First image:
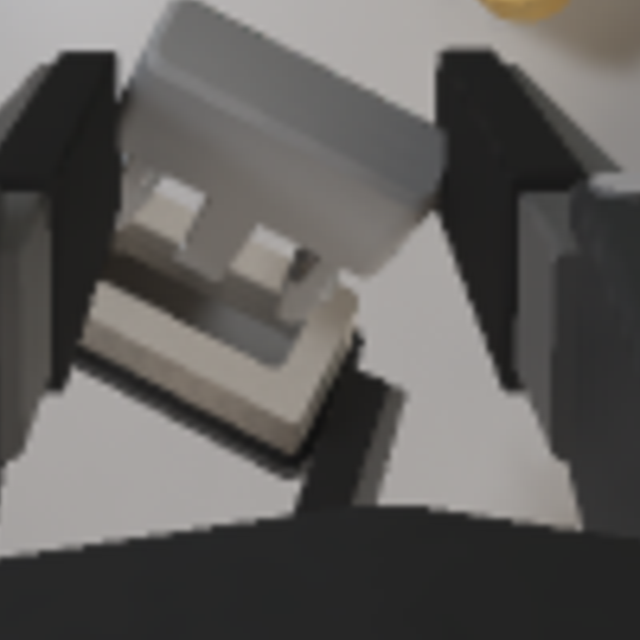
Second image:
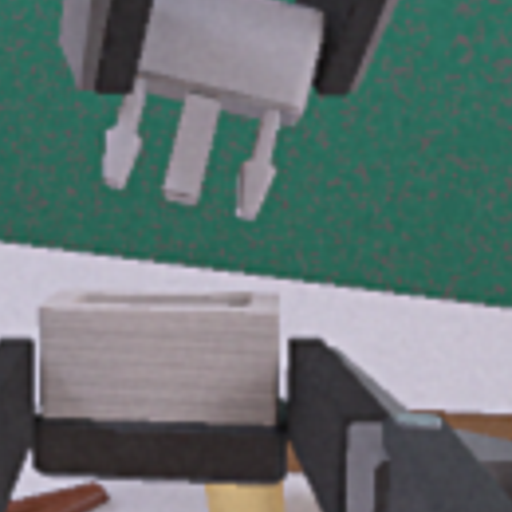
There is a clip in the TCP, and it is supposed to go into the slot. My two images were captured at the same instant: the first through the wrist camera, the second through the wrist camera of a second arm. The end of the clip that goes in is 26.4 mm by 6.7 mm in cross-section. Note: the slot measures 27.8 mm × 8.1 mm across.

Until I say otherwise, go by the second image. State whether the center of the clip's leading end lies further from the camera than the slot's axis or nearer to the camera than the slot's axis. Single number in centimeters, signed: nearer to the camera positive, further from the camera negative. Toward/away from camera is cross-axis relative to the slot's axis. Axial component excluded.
0.0
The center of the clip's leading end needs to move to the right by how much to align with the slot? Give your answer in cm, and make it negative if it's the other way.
-0.3
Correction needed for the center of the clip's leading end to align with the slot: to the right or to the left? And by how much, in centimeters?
left, 0.3 cm
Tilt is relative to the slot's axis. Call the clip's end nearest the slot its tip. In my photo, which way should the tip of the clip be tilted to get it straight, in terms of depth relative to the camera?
Away from the camera
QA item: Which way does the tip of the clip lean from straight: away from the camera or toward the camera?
The tip leans 13.9° toward the camera.
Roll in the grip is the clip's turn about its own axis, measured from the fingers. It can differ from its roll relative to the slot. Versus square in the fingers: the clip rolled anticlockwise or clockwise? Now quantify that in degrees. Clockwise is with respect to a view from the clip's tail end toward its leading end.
clockwise, 21.9°
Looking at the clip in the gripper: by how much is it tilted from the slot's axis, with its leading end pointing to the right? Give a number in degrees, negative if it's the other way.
-13.7
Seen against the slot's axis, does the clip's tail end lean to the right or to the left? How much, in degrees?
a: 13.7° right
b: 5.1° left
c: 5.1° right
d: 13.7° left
a
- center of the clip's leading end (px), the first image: (207, 248)
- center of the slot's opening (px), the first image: (189, 286)
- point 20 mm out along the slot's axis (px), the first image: (181, 229)
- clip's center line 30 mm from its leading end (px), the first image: (297, 109)
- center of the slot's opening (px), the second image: (162, 300)
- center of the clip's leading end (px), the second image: (179, 199)
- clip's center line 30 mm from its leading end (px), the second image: (225, 13)
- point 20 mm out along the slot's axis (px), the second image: (162, 171)
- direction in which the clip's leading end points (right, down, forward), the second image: [-0.24, 0.97, -0.06]
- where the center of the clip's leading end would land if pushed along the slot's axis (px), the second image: (179, 299)
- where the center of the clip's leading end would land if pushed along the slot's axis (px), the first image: (211, 292)
